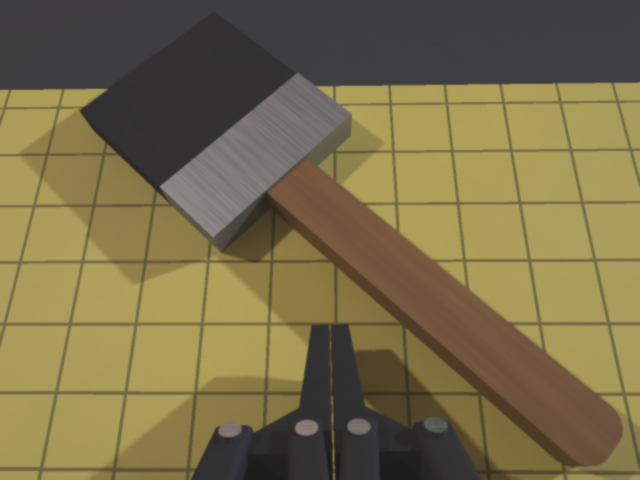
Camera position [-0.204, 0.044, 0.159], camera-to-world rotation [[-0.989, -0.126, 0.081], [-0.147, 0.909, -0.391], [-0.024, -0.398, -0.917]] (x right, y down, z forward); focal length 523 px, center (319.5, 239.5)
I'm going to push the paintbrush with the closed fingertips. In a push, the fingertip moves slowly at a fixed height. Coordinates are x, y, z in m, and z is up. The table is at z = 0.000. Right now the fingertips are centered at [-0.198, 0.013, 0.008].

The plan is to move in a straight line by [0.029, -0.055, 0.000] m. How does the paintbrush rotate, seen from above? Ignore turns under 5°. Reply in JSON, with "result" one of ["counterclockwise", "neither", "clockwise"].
{"result": "neither"}

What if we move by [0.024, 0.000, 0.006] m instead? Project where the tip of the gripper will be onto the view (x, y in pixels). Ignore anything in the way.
[247, 334]

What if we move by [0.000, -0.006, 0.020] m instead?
[333, 313]

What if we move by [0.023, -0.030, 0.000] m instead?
[270, 246]

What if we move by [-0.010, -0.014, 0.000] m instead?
[369, 309]

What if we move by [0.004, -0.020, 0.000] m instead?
[327, 284]
